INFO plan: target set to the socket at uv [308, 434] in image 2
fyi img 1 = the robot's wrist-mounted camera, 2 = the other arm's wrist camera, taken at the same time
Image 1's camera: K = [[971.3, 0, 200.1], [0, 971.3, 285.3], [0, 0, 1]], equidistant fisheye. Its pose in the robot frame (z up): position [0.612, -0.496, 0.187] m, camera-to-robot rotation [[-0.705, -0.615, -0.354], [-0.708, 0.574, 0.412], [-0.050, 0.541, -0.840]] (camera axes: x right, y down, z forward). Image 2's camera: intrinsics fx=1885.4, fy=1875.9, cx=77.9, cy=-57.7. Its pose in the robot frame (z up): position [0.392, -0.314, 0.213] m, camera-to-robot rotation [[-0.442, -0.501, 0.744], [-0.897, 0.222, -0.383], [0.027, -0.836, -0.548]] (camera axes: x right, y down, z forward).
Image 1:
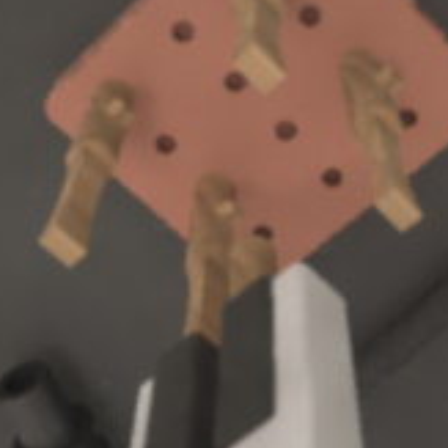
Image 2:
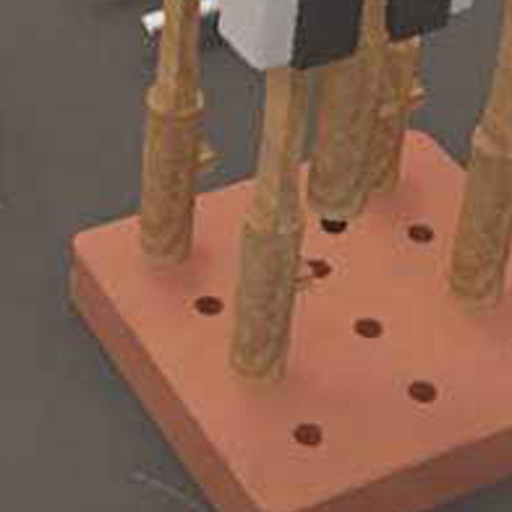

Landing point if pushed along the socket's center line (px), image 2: [314, 364]
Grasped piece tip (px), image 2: [333, 225]
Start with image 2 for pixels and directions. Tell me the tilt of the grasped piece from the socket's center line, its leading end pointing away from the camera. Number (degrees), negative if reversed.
-0.1
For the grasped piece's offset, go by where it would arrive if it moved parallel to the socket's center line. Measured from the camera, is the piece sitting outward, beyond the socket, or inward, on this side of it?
Outward
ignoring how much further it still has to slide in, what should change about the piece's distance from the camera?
make it closer
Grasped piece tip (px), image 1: [253, 243]
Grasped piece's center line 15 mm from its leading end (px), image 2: [343, 141]
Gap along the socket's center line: 26.9 mm
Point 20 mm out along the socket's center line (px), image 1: [263, 286]
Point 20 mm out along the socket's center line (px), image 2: [322, 331]
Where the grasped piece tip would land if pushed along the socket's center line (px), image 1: [253, 175]
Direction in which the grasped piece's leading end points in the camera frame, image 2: [-0.02, 0.84, 0.55]
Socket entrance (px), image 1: [262, 234]
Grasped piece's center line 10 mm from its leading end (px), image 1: [252, 273]
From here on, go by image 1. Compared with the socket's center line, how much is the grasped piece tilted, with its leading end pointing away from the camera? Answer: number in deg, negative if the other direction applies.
0.1
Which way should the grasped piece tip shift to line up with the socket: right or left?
Right
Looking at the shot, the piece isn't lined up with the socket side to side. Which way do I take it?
Right
